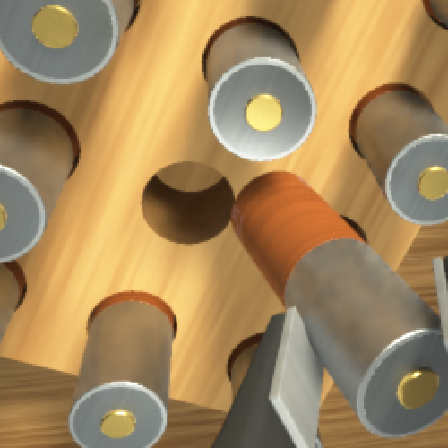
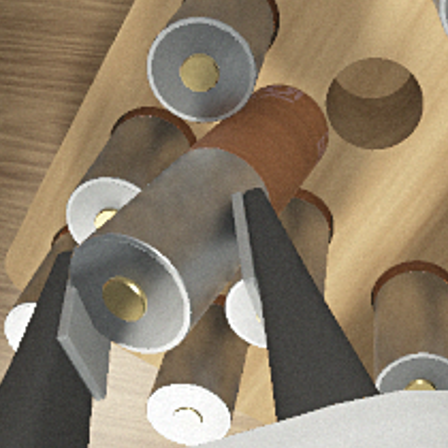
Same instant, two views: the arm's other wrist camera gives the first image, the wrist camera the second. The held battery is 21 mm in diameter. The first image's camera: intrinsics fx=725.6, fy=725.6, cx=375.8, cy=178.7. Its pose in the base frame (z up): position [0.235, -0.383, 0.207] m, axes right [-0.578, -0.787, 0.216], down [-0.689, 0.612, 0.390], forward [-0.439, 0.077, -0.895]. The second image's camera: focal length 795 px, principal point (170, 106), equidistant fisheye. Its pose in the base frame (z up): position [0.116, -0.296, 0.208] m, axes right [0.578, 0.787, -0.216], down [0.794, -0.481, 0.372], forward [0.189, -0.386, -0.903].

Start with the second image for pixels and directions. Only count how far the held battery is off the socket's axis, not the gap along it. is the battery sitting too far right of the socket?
no
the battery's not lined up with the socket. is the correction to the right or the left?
to the right
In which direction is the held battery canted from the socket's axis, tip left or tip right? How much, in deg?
right, 14.0°
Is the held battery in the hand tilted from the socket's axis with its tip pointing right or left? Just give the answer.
right
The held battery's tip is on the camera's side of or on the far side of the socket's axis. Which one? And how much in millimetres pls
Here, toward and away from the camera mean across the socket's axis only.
far side, 2 mm
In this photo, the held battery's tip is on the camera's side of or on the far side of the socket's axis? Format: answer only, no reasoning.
far side
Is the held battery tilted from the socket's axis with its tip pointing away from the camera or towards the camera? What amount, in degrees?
away, 0.7°
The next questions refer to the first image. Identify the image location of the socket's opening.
(188, 203)
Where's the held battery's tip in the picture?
(273, 211)
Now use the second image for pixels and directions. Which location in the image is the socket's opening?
(374, 104)
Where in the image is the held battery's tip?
(283, 129)
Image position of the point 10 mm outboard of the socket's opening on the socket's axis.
(375, 121)
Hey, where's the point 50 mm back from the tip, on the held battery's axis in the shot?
(185, 235)
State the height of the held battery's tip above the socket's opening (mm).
13 mm
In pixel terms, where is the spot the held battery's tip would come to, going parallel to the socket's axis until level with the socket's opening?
(288, 106)
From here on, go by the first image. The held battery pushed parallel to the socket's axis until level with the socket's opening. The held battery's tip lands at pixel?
(268, 188)
